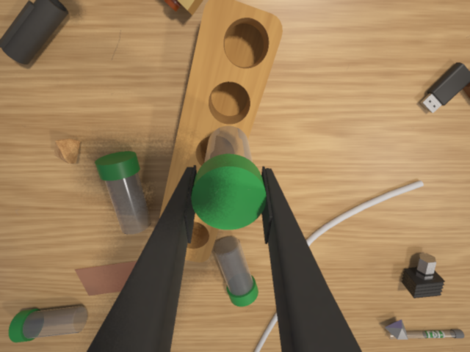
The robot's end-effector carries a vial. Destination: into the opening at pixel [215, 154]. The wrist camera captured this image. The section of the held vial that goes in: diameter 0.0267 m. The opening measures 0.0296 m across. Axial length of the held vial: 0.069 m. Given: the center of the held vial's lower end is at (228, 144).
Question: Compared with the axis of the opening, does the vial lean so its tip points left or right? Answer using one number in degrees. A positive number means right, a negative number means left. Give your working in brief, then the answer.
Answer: Tip at (228, 144)
50 mm back along its center line: (228, 180)
If it were straight, that would be at (227, 176)
The difference has a component of 1.8 px right
At about 2.04 px/mm, that's 1.8 / 2.04 = 0.9 mm
Its back end leans asin(0.9 / 50) = 1° that way, so its tip points left
Answer: -1

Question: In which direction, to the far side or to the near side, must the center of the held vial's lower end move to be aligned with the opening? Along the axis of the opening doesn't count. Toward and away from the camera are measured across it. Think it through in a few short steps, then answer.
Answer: Tip at (228, 144), opening at (215, 154)
Gap along the axis ≈ 22.4 mm
Pushed straight in, it lands at (228, 135)
Its miss has a component of 20.1 px to the near side
Scale that way ≈ 1.27 px/mm
Offset = 20.1 / 1.27 = 15.8 mm
Answer: far side

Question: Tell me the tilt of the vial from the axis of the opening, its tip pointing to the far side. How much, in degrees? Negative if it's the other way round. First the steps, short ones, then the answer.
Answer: If it were straight, the vial would be seen about 18° from end-on
It's seen about 20° from end-on
Its back end leans 20 - 18 = 2° to the far side, so its tip points to the near side
Answer: -2

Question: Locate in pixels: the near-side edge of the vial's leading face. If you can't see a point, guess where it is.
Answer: (230, 127)

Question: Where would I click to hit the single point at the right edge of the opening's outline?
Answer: (234, 156)

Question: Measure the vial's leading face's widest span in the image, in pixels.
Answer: 36 px

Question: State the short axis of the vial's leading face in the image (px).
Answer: 34 px

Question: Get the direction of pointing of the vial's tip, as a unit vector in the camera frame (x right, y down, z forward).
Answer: [-0.04, -0.45, 0.89]

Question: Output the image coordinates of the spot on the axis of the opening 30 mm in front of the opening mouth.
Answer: (212, 169)
